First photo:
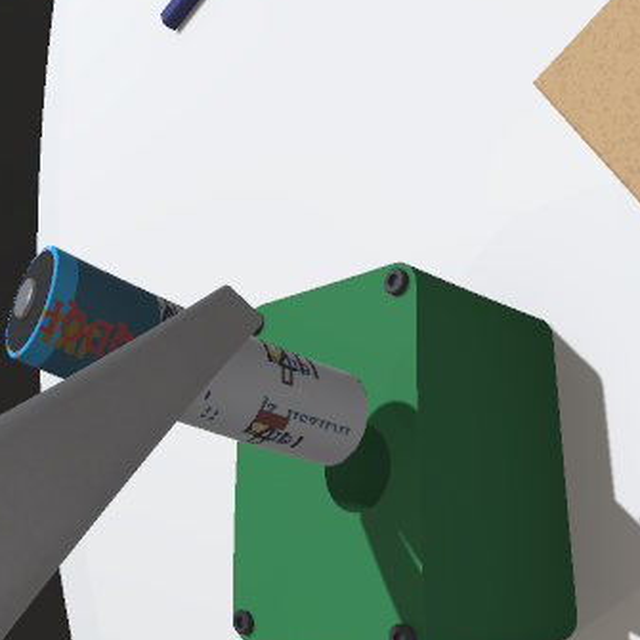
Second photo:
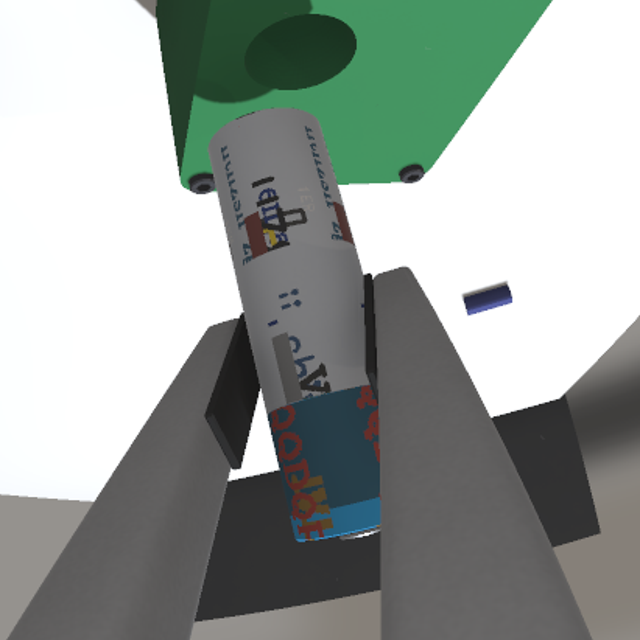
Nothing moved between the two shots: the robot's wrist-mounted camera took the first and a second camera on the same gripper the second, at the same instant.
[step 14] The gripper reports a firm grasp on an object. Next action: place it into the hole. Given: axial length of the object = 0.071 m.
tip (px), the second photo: (264, 138)
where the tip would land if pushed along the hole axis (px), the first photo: (381, 429)
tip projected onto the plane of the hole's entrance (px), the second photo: (251, 83)
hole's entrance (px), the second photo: (301, 54)
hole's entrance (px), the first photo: (356, 467)
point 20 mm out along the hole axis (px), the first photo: (287, 454)
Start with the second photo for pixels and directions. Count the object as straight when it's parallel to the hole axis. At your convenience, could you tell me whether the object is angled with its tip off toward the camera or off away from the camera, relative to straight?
Toward
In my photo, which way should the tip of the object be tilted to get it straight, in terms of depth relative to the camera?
Away from the camera
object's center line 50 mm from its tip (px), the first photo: (127, 343)
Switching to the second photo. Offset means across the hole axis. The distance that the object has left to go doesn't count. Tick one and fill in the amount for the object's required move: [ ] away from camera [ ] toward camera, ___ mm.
Toward camera, 4.7 mm
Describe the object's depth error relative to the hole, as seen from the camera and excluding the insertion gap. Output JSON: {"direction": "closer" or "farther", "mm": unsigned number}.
{"direction": "farther", "mm": 4.7}
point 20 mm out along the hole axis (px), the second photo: (326, 138)
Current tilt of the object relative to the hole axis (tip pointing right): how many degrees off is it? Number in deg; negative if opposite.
-1
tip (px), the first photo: (336, 419)
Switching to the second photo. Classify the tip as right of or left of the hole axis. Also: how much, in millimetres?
left, 10.6 mm
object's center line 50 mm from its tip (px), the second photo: (331, 406)
